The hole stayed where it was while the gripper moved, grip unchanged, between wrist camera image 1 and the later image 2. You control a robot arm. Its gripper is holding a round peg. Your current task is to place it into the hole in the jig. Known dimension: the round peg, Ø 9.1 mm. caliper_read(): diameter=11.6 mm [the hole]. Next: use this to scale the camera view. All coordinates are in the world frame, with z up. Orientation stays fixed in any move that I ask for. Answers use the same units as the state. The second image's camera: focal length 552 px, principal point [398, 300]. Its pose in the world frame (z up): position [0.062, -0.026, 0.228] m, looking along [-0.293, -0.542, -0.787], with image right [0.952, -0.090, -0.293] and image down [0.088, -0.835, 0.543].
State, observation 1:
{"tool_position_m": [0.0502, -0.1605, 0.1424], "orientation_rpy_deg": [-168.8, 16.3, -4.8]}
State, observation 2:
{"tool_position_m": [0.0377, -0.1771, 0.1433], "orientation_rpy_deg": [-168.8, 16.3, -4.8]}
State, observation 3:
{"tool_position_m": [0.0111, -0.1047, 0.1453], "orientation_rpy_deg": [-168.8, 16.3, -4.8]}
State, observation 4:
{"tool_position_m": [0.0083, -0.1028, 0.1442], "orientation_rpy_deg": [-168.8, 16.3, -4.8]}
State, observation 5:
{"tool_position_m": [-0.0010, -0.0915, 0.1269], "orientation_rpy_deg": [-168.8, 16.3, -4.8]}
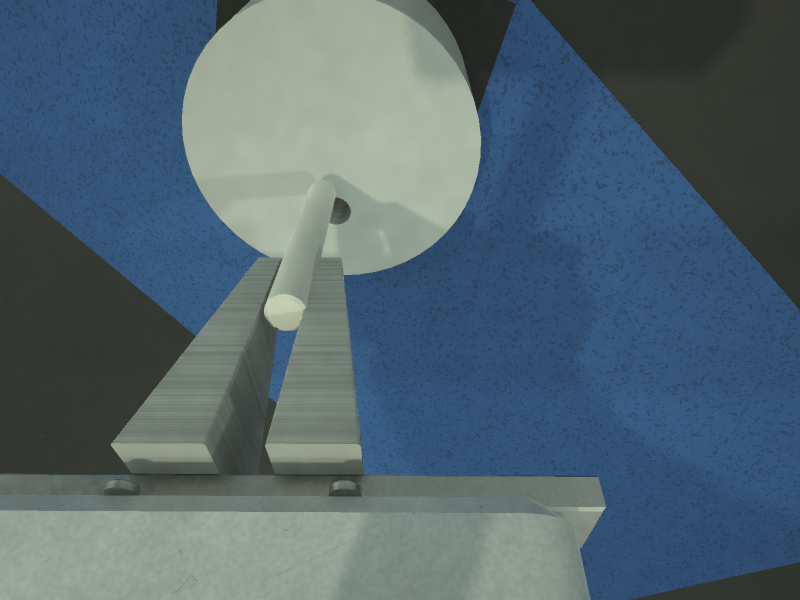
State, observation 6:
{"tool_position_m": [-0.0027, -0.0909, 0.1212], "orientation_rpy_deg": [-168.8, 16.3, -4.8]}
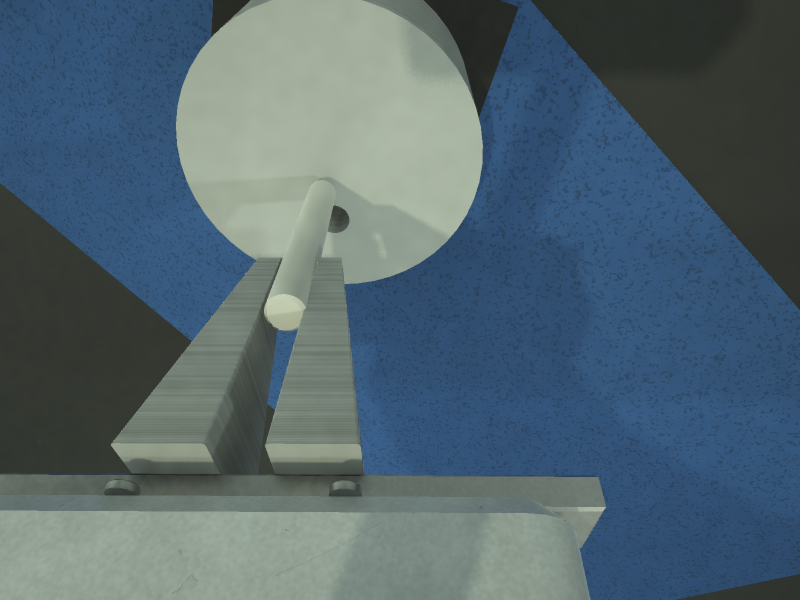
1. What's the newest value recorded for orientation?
[-168.8, 16.3, -4.8]
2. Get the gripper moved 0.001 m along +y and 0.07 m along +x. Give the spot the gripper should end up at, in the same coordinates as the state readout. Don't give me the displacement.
[0.0673, -0.0899, 0.1212]
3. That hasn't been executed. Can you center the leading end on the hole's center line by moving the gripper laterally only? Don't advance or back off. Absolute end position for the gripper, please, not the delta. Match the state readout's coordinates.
[-0.0023, -0.1050, 0.1196]
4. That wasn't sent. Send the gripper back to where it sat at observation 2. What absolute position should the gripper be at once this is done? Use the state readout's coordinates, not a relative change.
[0.0377, -0.1771, 0.1433]
